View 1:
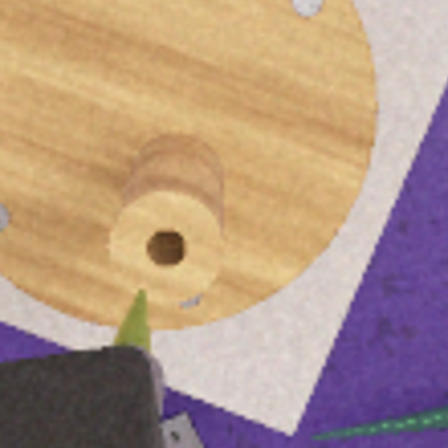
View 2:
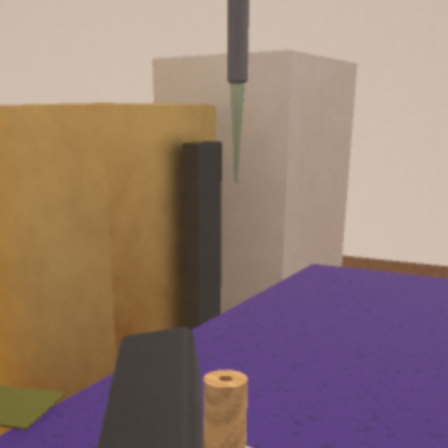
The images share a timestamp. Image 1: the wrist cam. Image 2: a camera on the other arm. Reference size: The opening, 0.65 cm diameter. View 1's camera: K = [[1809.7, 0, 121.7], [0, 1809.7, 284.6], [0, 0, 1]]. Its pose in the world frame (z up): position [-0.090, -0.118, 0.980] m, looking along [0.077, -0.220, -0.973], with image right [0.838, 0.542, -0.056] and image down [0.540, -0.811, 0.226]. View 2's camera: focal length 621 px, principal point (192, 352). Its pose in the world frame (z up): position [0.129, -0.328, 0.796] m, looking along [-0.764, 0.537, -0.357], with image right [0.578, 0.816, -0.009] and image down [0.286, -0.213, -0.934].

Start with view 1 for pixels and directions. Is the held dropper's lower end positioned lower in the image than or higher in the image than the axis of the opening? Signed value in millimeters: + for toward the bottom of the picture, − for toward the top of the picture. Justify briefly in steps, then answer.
Tip at (141, 294), opening at (166, 248)
Gap along the axis ≈ 80.7 mm
Pushed straight in, it lands at (164, 179)
Its miss has a component of 68.9 px toward the top of the picture
Scale that way ≈ 6.03 px/mm
Offset = 68.9 / 6.03 = 11.4 mm
Answer: -11.4
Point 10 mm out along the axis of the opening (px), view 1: (164, 261)
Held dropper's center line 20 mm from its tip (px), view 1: (133, 336)
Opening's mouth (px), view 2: (225, 378)
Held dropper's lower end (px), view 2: (235, 183)
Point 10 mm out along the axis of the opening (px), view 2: (225, 357)
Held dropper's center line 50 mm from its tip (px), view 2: (237, 45)
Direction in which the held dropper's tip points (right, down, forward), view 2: [0.01, 0.93, 0.36]
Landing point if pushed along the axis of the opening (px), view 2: (233, 369)
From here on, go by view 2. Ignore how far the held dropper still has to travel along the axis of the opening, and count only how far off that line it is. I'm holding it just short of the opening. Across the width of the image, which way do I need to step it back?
To the left.
